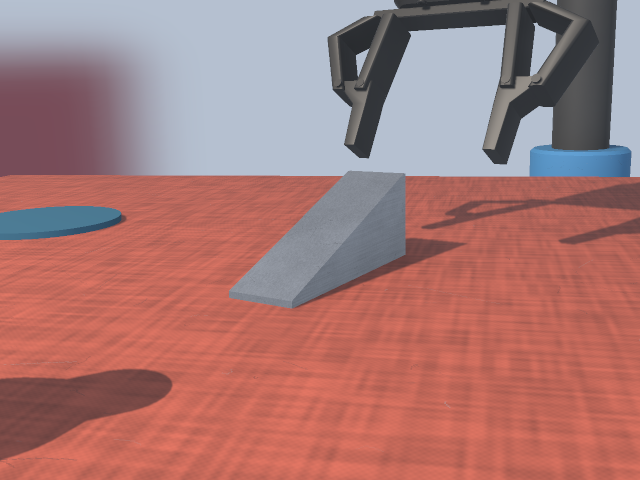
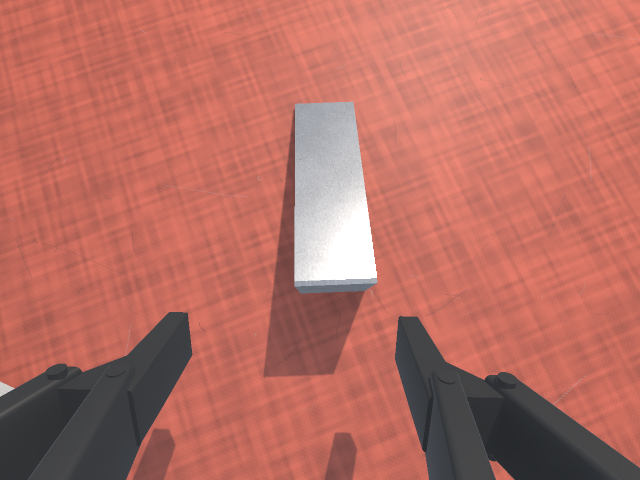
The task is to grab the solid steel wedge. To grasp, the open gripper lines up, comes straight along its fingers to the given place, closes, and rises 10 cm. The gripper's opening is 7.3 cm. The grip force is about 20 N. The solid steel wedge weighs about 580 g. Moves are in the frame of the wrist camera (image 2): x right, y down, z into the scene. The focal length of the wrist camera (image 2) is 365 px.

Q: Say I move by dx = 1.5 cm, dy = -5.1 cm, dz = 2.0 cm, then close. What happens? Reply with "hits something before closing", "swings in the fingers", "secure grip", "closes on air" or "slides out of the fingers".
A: closes on air

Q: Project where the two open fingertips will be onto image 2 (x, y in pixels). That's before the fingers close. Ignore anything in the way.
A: [245, 198] and [424, 201]
